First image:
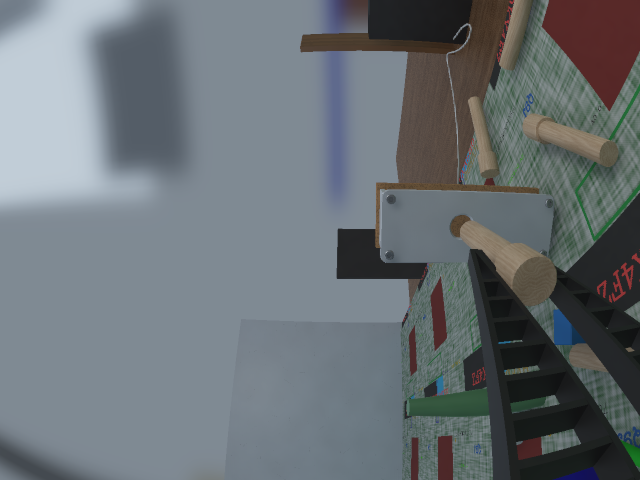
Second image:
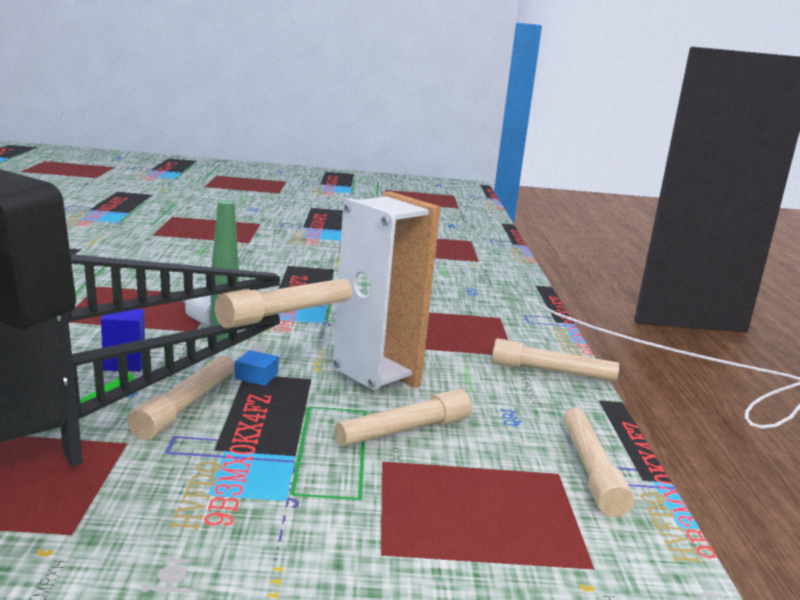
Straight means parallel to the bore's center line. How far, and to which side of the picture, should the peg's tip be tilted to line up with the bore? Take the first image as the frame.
3° to the left

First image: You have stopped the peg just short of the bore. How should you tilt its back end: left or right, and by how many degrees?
Right, 3°

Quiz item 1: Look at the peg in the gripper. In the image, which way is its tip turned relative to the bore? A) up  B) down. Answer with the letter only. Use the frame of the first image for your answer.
B

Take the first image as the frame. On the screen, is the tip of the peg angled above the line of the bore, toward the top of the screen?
No
